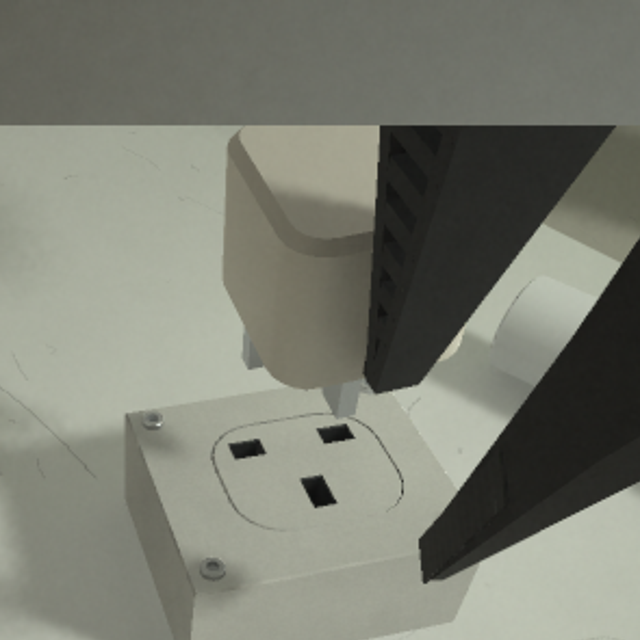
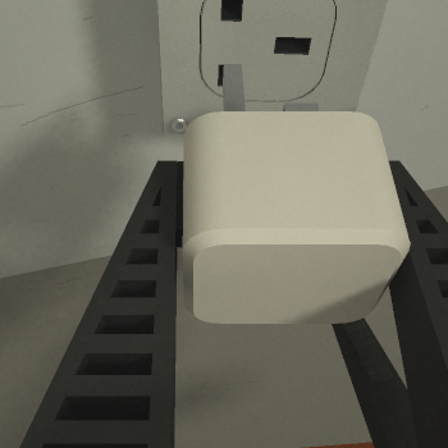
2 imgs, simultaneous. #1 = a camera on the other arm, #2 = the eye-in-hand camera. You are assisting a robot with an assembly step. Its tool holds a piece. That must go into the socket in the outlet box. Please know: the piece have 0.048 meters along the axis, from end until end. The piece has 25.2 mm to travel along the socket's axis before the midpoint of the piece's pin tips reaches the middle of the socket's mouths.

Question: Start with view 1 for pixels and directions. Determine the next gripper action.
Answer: Tilt the piece's rear end 5° away from the camera, pivoting on its leading end. Then guide it straight in.
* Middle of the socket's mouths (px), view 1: [306, 468]
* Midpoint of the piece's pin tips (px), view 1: [324, 381]
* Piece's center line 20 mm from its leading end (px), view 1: [337, 302]
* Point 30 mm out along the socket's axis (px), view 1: [328, 361]
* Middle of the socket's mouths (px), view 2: [264, 45]
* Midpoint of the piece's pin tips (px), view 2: [268, 107]
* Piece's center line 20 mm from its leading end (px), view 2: [275, 172]
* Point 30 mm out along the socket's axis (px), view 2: [268, 120]
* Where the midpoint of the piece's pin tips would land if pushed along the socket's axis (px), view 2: [265, 45]
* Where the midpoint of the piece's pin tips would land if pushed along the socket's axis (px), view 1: [306, 469]
